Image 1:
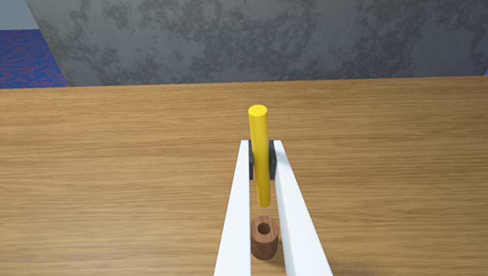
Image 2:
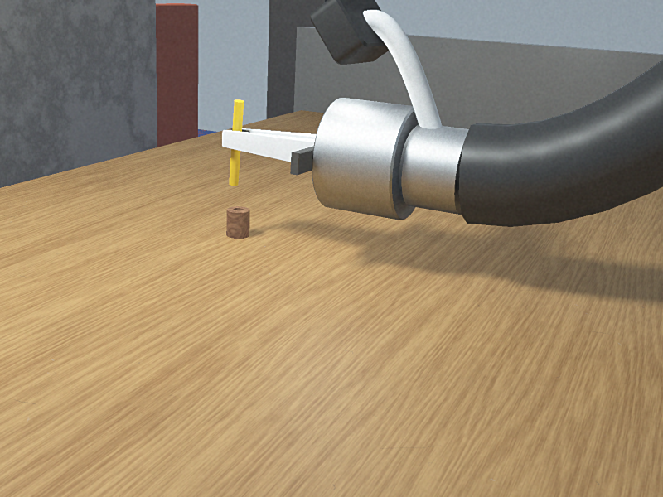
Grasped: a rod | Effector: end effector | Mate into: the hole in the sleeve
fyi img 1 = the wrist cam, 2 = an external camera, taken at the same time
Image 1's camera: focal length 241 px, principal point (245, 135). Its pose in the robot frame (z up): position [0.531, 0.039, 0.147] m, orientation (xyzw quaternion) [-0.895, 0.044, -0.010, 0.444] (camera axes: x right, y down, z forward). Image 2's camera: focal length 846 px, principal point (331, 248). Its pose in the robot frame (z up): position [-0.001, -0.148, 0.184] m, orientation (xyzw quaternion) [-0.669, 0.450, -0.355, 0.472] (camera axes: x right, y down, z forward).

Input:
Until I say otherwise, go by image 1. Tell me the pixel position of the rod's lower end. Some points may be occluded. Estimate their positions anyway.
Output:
(264, 202)
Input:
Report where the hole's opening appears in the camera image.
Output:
(264, 228)
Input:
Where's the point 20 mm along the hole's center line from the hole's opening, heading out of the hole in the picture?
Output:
(265, 207)
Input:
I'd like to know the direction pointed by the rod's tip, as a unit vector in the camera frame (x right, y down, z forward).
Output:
[0.09, 0.73, 0.68]
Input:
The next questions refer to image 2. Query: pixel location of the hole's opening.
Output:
(238, 209)
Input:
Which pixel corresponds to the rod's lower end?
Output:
(233, 184)
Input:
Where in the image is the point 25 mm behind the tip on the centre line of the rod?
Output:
(235, 151)
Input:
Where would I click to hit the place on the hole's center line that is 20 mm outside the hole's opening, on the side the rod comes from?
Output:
(238, 182)
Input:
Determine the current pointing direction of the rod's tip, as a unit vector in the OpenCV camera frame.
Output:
[-0.11, 0.91, 0.40]
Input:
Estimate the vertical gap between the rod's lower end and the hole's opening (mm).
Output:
18
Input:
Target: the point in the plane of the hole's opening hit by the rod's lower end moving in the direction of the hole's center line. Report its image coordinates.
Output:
(233, 208)
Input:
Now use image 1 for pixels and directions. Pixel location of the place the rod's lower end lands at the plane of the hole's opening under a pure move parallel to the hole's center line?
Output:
(263, 221)
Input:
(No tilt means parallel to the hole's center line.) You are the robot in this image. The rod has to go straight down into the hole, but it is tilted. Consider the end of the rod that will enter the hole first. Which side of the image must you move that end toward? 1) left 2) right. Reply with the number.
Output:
1
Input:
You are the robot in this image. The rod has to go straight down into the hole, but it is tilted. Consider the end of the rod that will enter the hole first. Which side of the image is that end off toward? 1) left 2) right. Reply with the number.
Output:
2
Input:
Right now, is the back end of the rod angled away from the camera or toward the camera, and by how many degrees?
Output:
Toward the camera, 6 degrees
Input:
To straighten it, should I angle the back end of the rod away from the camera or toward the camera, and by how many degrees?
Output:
Away from the camera, 6 degrees
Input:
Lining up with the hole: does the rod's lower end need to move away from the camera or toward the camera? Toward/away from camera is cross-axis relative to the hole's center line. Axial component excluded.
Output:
toward
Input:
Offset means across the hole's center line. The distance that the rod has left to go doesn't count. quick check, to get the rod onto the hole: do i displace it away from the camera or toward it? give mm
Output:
toward the camera, 4 mm
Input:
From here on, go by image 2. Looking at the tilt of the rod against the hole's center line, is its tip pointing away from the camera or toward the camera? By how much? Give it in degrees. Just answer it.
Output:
7 degrees away
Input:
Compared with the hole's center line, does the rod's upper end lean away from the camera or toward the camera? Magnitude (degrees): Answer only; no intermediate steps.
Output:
7 degrees toward
